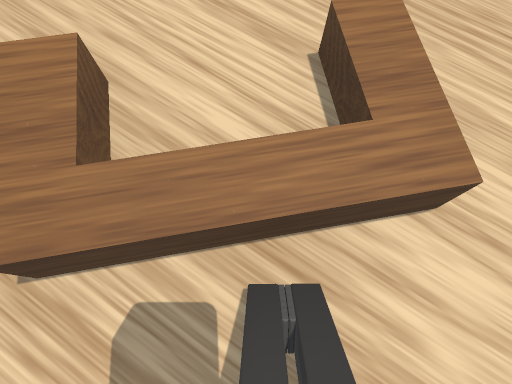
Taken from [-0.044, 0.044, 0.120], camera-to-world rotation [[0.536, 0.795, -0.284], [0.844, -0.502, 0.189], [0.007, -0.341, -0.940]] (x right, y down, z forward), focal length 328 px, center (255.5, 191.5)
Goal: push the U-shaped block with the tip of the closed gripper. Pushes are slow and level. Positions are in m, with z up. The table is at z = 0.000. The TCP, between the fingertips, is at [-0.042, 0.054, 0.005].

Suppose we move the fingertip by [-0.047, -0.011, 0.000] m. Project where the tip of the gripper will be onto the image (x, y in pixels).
[185, 203]

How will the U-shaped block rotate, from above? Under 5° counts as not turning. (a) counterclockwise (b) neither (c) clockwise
c

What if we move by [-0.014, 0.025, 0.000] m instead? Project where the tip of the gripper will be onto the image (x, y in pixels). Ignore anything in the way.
[318, 225]
